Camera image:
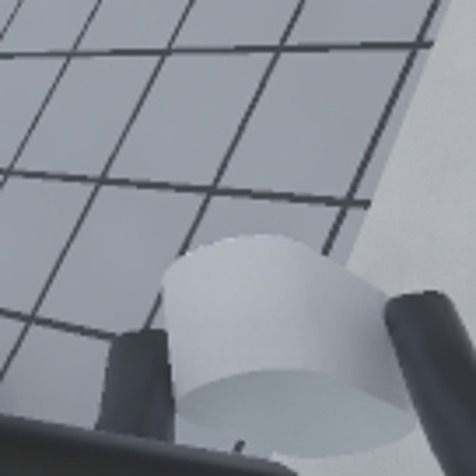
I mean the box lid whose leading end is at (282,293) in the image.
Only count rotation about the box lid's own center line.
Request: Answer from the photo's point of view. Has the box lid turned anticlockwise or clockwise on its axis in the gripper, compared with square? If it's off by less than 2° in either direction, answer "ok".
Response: anticlockwise
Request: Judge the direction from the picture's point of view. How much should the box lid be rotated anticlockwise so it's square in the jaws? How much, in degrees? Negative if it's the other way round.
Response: -29
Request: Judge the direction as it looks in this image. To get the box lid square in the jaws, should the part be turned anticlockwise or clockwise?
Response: clockwise
